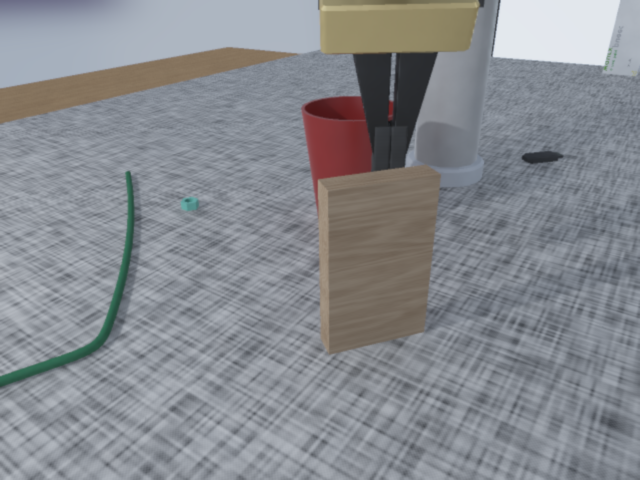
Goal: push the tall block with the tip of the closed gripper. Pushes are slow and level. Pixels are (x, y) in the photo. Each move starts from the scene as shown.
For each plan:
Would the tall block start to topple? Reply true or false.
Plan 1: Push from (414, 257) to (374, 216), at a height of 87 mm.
true
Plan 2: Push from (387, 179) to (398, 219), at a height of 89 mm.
true
